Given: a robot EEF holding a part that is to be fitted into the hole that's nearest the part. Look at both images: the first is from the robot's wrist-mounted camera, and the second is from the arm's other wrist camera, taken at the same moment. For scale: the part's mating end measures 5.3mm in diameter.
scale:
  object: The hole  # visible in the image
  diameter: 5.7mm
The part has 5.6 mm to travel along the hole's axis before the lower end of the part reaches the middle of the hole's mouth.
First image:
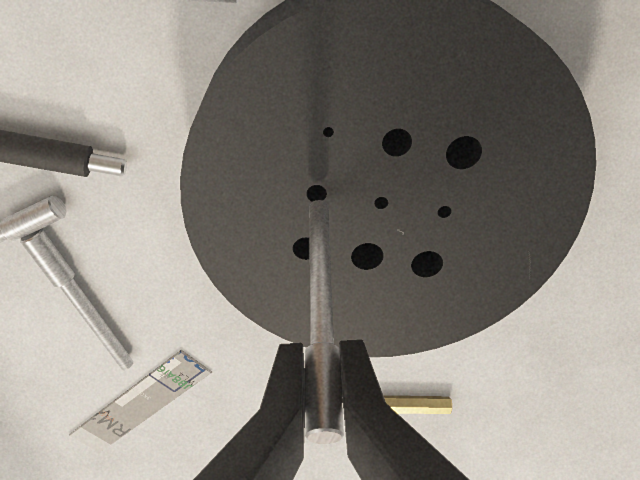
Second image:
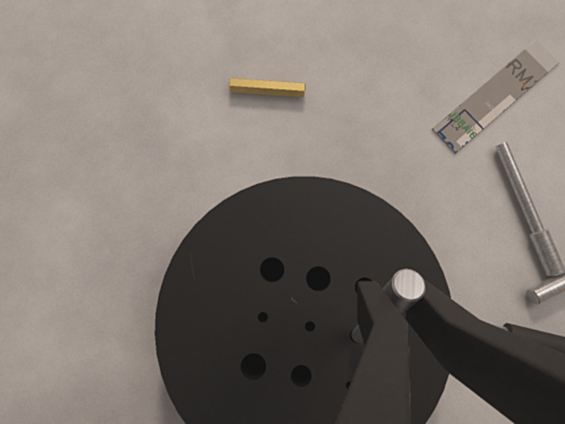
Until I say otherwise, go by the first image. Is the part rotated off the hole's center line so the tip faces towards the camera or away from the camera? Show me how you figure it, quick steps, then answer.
If it were straight, the part would be seen about 30° from end-on
It's seen about 48° from end-on
Its rear end leans 48 - 30 = 18° away from the camera, so its tip points towards the camera
Answer: Towards

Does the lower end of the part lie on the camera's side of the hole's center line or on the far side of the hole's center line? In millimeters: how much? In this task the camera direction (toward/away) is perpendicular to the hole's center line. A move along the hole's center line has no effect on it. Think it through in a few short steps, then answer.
The first image: tip at (318, 206), hole at (316, 193)
The second image: tip at (358, 335), hole at (357, 335)
Let g be the gap along the axis, d the offset away from the first image's camera, and s the offset to the right in the first image
s ≈ 0.5 mm
In the first image it looks 3.5 mm out along the axis: 0.47 g + 0.88 d = 3.5
In the second image it looks 0.4 mm out along the axis: 0.23 g - 0.59 d - 0.77 s = 0.4
Solving: g = 5.7 mm, d = 0.9 mm
Answer: Far side, 0.9 mm

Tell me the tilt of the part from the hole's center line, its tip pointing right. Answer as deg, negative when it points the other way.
1
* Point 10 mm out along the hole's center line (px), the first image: (317, 211)
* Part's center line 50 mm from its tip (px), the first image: (323, 377)
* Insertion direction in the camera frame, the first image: [-0.02, -0.54, 0.84]
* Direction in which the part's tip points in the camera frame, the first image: [-0.02, -0.78, 0.63]
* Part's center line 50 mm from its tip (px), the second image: (394, 299)
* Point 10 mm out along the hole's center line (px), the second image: (362, 339)
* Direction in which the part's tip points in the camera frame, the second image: [-0.02, 0.45, 0.89]
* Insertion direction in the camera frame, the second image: [-0.01, 0.15, 0.99]
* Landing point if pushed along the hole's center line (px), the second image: (355, 333)
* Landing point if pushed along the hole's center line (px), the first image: (318, 196)

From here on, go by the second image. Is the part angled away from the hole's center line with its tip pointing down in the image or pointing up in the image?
Down

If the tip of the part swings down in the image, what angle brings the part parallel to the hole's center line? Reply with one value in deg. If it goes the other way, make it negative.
-18
